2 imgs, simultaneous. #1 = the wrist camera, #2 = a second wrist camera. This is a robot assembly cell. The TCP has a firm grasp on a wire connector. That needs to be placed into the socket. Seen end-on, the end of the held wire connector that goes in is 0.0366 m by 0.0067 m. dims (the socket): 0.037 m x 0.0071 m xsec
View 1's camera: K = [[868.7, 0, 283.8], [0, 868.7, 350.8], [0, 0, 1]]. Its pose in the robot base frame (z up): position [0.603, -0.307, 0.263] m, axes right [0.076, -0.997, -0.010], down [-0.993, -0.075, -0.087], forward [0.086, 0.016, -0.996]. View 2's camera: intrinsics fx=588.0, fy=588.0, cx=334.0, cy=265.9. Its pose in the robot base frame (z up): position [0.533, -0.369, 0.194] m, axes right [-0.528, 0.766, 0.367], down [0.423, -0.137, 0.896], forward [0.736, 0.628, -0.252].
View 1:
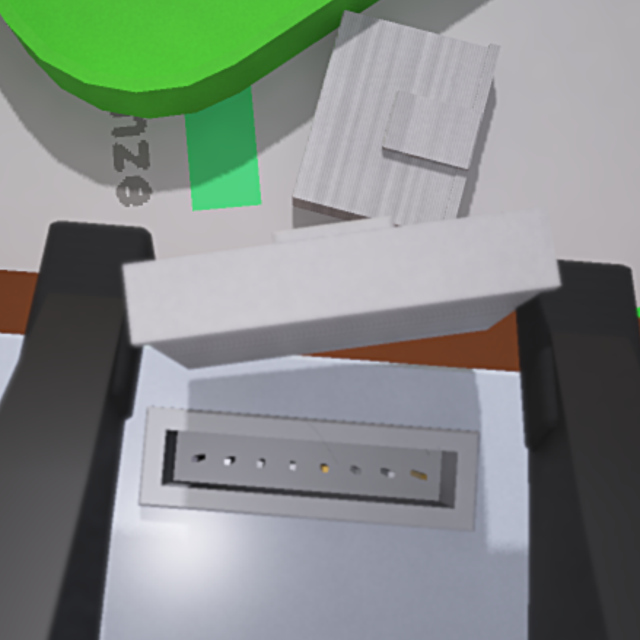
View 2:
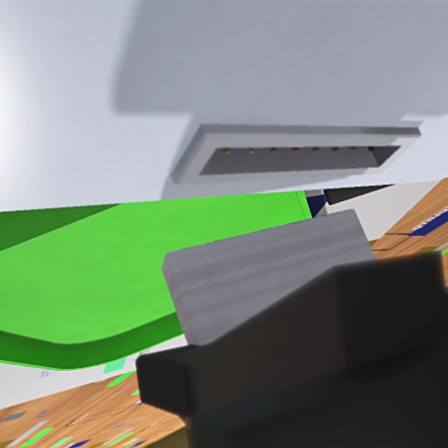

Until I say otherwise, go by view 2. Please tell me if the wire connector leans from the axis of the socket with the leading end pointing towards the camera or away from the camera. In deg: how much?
2° towards
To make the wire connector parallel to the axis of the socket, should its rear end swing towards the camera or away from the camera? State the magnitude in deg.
2° towards
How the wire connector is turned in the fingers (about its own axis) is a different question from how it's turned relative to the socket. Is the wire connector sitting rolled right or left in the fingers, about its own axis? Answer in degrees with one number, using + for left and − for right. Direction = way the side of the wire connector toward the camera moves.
12
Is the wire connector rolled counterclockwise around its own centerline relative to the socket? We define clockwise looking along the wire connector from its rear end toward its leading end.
yes
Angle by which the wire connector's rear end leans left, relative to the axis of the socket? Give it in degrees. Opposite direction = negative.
-1
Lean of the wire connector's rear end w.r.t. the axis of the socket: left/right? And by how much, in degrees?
1° right
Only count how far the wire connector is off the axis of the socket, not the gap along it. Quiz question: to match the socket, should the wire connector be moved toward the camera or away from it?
Toward it
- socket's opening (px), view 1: (309, 468)
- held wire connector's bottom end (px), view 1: (333, 323)
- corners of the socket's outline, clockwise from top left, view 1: (165, 429), (458, 451), (454, 508), (160, 485)
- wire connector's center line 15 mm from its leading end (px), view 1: (335, 302)
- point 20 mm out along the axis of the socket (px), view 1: (313, 478)
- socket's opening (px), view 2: (309, 159)
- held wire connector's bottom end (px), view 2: (262, 235)
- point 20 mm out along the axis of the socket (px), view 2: (356, 269)
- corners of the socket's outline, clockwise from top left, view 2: (216, 147), (402, 145), (379, 167), (198, 175)
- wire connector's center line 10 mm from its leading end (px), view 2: (282, 285)
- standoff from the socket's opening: 0.004 m
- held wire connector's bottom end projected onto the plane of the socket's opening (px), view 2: (254, 214)
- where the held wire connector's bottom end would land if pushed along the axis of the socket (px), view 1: (331, 327)
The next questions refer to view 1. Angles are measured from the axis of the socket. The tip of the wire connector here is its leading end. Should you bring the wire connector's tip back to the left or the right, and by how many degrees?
The left, 2°
